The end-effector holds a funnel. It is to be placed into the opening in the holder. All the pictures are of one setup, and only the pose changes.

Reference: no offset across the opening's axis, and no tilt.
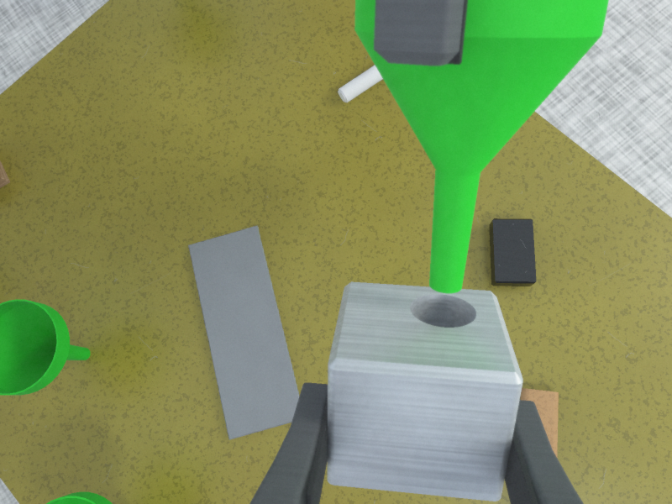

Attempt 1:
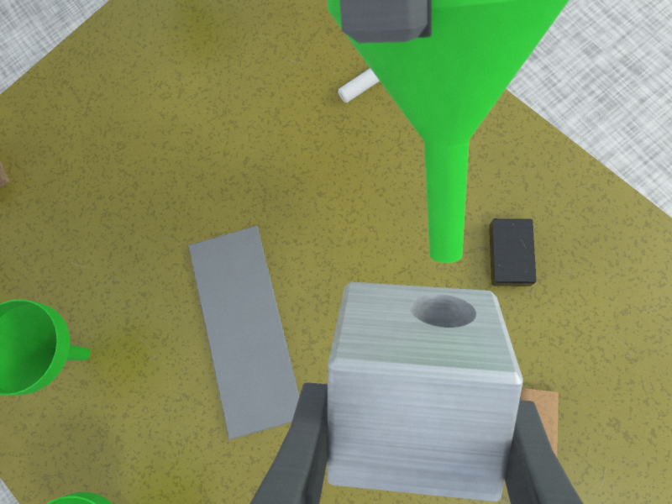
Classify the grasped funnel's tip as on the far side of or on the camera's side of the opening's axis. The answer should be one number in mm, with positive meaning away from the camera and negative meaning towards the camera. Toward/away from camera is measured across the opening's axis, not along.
3.7
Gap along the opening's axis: 12.6 mm

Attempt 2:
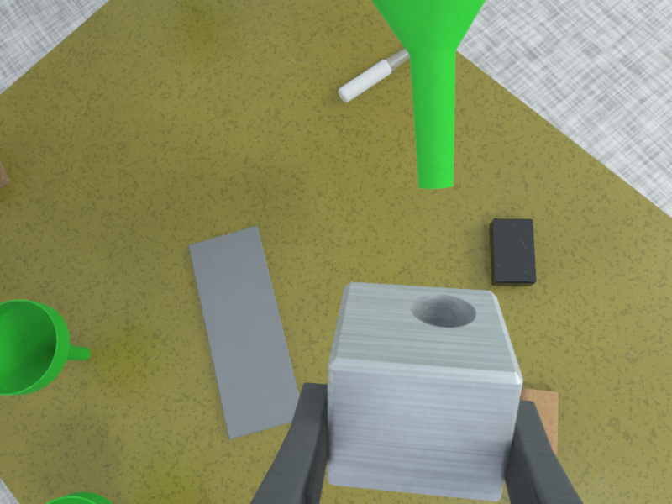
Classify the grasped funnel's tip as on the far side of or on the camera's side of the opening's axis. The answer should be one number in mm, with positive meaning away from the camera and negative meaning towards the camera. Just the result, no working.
1.5
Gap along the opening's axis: 29.8 mm

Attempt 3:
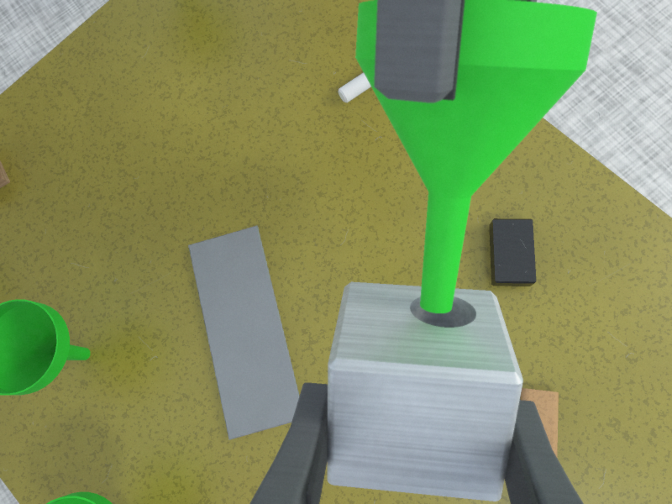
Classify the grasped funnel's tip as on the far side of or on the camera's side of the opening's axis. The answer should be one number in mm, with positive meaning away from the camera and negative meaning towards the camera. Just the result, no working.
0.6
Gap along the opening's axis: 0.4 mm

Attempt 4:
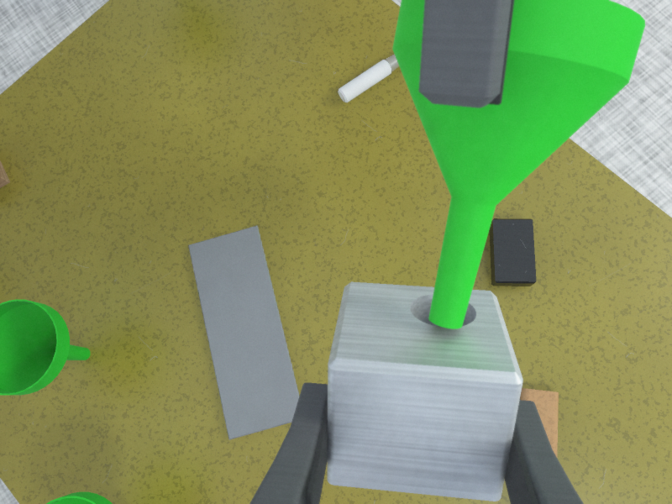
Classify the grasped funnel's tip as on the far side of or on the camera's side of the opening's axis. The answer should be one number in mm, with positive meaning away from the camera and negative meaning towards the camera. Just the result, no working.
-7.6
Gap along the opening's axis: 1.3 mm

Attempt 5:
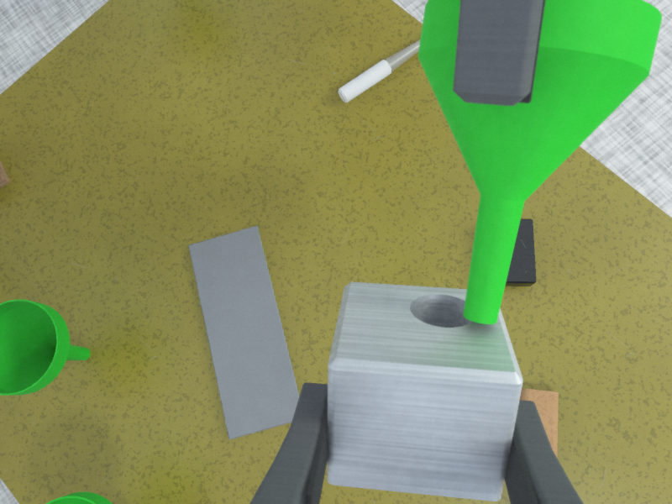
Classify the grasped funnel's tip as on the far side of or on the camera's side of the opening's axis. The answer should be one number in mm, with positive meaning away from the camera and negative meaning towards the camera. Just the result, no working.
-3.4
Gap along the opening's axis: 1.1 mm

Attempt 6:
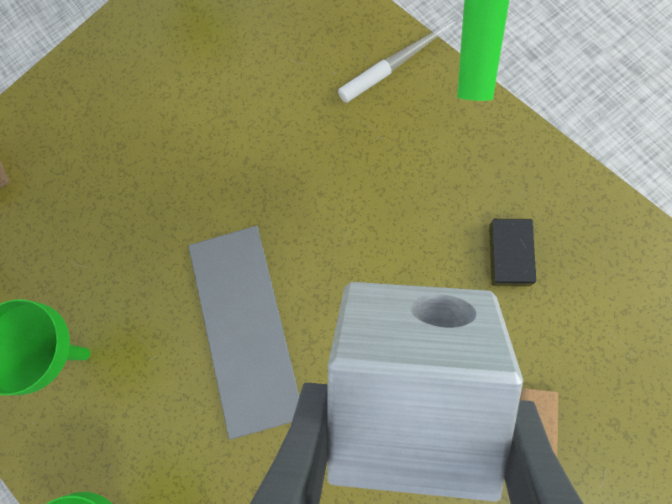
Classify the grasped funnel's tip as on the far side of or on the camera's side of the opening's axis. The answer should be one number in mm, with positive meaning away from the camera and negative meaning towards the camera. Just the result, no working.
7.7
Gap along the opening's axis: 48.1 mm
